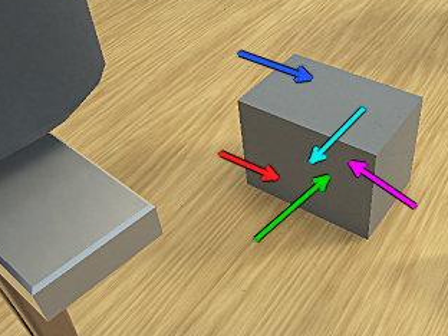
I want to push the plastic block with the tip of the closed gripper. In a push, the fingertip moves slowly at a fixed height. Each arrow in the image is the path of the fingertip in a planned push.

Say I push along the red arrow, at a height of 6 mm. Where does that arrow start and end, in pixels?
From [221, 153] to [276, 177]

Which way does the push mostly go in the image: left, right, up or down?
right

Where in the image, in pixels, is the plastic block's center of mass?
[329, 143]

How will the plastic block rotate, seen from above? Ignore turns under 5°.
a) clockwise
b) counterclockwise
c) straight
b
